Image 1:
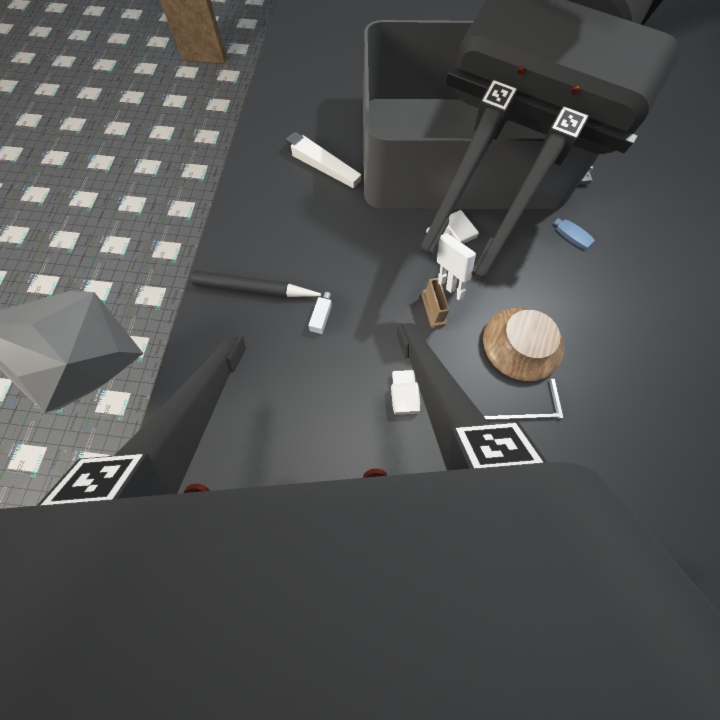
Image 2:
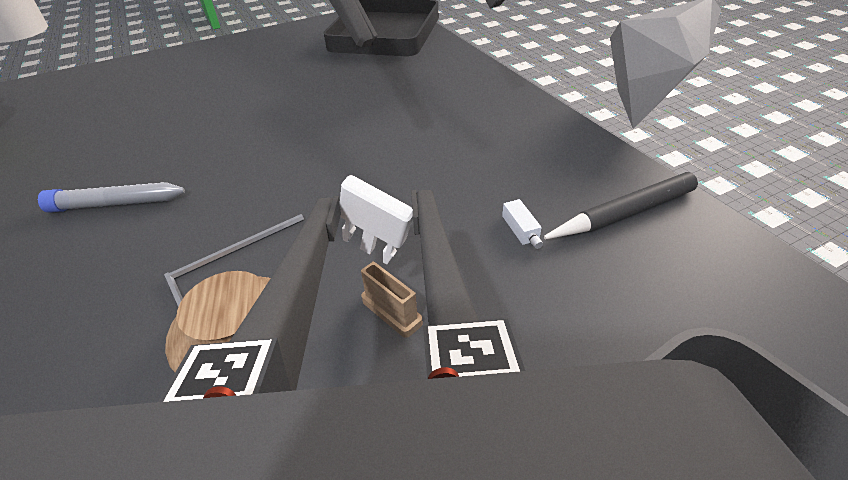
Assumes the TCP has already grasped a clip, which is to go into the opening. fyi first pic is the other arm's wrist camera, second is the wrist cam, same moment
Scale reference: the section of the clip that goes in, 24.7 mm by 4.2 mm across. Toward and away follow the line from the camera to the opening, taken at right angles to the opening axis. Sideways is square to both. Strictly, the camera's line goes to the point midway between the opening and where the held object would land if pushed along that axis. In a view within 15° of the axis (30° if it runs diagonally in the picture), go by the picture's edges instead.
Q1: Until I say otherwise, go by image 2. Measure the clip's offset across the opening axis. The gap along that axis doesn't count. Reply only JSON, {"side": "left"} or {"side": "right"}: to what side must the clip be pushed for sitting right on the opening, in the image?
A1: {"side": "right"}
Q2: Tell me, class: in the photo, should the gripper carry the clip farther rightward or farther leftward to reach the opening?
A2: It should carry it farther rightward.
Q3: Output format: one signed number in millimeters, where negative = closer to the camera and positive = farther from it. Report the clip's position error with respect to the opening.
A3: 5.0
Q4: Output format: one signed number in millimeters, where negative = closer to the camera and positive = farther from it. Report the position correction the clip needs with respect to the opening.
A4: -5.0
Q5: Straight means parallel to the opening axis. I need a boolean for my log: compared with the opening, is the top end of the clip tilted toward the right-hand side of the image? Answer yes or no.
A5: yes
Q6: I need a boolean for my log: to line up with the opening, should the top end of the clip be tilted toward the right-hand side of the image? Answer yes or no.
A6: no
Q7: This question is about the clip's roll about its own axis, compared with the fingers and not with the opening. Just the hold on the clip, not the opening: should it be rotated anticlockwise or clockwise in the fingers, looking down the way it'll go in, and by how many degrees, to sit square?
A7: Anticlockwise, 31°
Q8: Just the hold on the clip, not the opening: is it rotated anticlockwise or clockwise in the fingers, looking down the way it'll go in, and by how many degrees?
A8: Clockwise, 31°
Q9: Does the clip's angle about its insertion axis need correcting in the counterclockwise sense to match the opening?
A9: No.
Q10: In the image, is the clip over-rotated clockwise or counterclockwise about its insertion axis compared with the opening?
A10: counterclockwise
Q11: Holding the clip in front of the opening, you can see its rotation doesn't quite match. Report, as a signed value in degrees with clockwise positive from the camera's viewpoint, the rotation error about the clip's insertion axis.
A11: -19 degrees
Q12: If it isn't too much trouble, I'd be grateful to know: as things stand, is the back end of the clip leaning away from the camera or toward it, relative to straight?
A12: Toward
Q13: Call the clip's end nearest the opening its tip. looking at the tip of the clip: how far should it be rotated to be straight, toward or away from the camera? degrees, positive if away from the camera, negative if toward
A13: -16°
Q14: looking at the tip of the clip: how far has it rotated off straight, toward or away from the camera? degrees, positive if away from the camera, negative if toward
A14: +16°
